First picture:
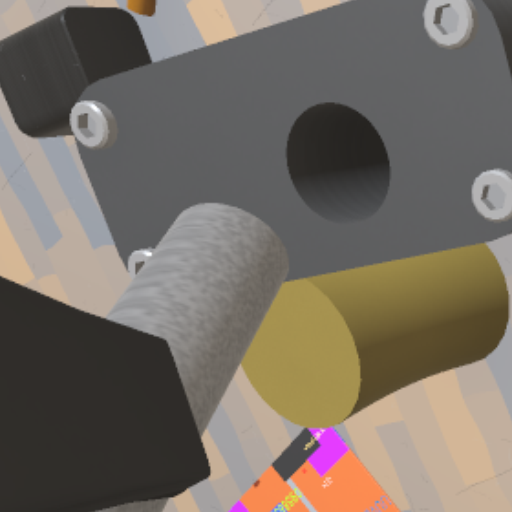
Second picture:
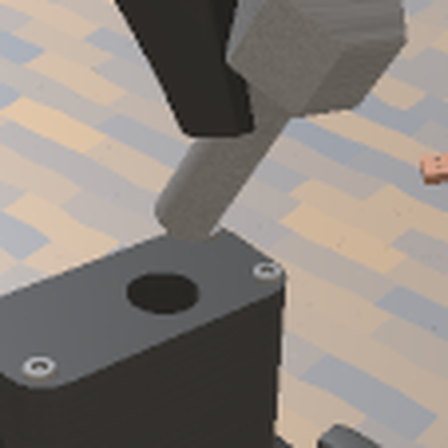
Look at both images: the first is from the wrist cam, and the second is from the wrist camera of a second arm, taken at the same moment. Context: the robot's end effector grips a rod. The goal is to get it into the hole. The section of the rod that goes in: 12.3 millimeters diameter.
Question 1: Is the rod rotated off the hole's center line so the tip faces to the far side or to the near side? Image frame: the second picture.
Far side
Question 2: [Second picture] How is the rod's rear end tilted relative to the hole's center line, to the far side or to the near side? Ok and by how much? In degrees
Near side, 18.7°
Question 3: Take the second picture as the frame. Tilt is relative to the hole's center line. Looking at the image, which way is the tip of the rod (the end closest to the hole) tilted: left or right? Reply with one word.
left
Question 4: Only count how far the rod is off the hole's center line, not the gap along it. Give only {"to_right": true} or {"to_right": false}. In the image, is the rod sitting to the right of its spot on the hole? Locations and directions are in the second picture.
{"to_right": true}
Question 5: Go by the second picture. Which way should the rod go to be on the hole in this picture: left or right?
left
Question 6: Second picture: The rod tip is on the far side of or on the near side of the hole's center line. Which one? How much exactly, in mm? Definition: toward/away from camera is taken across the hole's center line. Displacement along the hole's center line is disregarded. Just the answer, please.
Near side, 6.1 mm
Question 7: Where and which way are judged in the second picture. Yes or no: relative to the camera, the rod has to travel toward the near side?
No
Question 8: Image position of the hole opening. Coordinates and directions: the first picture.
[337, 164]
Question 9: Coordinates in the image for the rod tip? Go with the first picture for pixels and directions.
[232, 250]
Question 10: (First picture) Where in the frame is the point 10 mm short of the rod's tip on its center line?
[196, 307]
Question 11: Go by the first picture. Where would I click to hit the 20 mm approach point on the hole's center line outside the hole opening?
[230, 180]
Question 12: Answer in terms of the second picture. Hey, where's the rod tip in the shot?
[183, 216]
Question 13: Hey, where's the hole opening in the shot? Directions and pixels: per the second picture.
[163, 292]
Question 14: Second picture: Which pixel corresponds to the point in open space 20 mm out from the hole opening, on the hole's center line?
[163, 211]
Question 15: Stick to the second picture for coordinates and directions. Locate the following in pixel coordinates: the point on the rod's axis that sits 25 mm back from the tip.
[235, 138]
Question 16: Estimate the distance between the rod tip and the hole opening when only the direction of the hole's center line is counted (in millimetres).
22.8 mm
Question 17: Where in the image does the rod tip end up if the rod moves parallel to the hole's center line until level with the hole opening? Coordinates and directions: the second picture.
[182, 310]
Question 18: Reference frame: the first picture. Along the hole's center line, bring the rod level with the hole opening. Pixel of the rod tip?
[351, 219]
